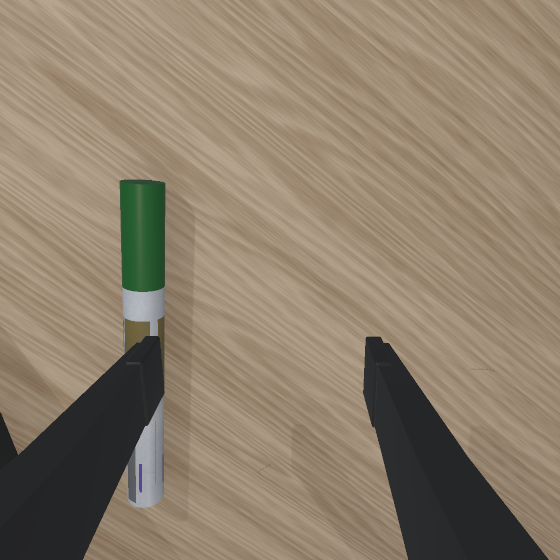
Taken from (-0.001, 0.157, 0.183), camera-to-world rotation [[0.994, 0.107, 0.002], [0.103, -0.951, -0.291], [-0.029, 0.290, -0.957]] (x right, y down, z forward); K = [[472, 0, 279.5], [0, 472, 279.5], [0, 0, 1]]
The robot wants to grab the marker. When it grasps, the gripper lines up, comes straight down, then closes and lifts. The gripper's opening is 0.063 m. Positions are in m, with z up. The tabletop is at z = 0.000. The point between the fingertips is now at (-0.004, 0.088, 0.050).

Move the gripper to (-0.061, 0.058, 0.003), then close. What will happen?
It's held firmly, and lifts cleanly.

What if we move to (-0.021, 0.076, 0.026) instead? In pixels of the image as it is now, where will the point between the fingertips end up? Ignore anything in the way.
(216, 360)

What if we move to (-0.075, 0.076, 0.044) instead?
(47, 367)
